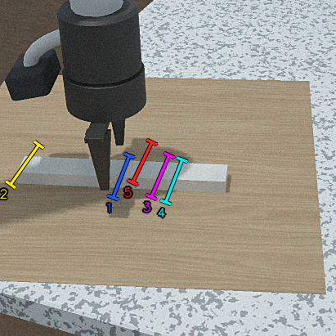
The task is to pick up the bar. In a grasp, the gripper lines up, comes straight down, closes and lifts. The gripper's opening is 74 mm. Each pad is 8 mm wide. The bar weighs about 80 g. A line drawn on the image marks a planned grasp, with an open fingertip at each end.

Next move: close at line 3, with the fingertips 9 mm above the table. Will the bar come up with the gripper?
Yes.
